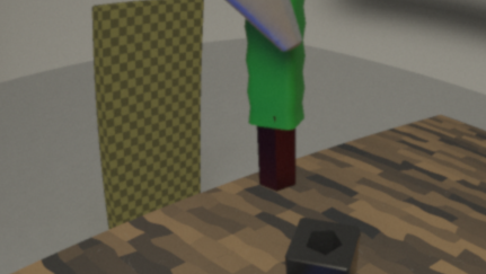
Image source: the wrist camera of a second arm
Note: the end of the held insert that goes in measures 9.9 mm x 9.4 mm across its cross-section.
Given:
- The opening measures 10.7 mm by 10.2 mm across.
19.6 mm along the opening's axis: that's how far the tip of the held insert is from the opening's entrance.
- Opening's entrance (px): (323, 241)
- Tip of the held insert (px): (278, 182)
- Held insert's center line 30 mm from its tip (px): (275, 77)
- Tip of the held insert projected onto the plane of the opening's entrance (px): (281, 233)
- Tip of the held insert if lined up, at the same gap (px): (324, 189)
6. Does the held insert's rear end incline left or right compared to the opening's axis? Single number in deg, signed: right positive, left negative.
1
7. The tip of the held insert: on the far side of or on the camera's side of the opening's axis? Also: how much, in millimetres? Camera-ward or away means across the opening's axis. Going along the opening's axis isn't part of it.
Far side, 3.7 mm
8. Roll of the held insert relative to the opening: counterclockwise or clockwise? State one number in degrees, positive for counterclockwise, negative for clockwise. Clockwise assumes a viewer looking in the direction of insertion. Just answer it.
-4
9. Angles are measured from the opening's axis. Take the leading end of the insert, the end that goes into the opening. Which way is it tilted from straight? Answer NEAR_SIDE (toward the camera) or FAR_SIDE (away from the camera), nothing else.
NEAR_SIDE
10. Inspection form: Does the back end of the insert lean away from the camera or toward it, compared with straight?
The back end leans 7° away from the camera.
